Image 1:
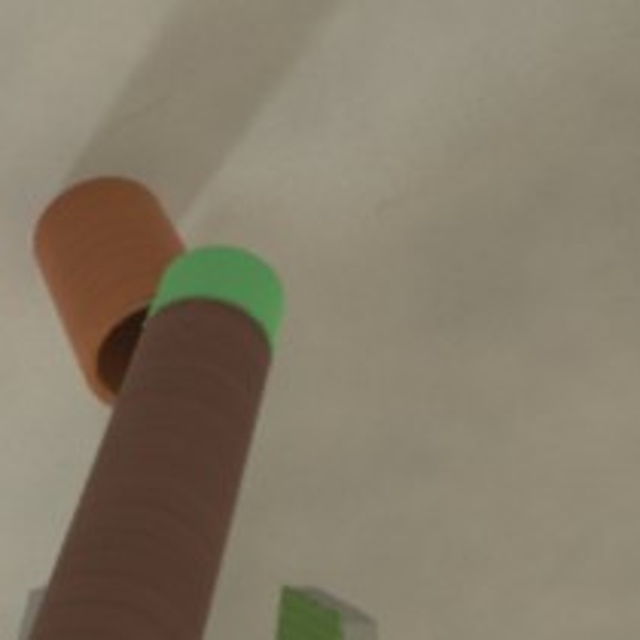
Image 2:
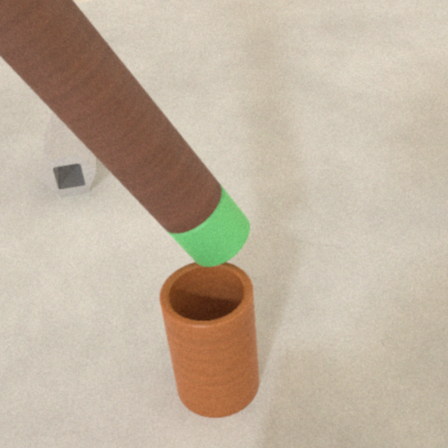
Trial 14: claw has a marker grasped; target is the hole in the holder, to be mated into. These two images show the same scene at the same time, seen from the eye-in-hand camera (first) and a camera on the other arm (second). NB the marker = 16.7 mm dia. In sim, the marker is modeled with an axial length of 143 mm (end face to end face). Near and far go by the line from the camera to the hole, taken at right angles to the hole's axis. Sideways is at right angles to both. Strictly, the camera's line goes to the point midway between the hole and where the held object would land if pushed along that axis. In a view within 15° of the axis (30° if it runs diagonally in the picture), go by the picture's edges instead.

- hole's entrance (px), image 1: (158, 356)
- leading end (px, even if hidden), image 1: (222, 294)
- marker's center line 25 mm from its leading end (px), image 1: (190, 398)
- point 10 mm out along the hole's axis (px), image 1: (178, 397)
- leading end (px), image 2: (222, 240)
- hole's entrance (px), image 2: (206, 290)
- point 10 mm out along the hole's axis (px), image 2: (202, 259)
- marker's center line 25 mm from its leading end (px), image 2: (164, 174)
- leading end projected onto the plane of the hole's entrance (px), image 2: (223, 251)
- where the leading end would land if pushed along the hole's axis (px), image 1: (214, 280)
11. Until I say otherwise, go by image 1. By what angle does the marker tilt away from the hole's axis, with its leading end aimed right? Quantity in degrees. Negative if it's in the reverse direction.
24
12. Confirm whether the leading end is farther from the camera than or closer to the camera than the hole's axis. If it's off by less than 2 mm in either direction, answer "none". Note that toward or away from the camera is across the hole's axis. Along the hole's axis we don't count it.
closer
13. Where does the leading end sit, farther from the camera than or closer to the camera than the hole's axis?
closer
